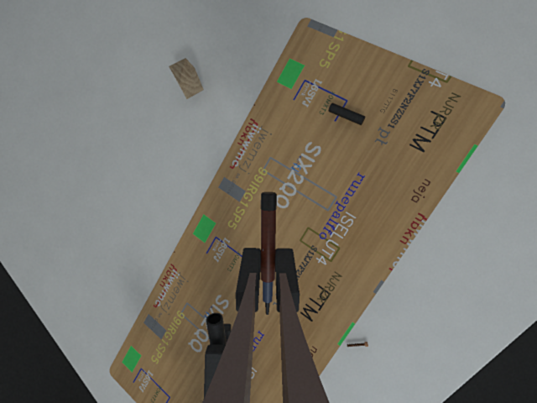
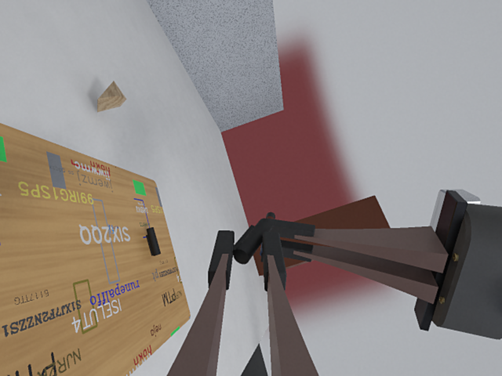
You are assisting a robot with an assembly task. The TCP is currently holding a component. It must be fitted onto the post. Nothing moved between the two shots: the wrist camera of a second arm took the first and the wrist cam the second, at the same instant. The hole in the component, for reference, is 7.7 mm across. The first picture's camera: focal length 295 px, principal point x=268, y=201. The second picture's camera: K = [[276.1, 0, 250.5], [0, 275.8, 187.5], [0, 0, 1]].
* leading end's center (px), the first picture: x=214, y=318
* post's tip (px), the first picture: x=267, y=314
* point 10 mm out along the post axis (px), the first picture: x=267, y=329
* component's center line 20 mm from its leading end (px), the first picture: x=218, y=342
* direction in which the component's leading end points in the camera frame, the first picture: [-0.03, -0.90, -0.44]
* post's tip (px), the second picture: x=262, y=261
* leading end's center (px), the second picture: x=265, y=224
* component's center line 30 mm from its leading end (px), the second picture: x=246, y=249
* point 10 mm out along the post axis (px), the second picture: x=260, y=269
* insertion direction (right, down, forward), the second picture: [0.15, -0.35, 0.92]
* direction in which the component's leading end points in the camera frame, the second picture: [0.41, -0.37, 0.83]
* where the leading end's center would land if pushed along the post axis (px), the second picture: x=265, y=223
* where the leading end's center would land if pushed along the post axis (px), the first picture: x=214, y=315
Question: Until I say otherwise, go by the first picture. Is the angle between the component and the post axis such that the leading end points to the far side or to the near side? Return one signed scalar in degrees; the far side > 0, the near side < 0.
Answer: -15.0
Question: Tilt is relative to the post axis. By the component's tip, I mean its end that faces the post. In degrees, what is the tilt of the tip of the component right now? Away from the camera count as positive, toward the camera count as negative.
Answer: -15.0°
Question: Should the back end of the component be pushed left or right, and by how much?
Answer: Left, 4.0°
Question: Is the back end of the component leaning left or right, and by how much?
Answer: Right, 4.0°
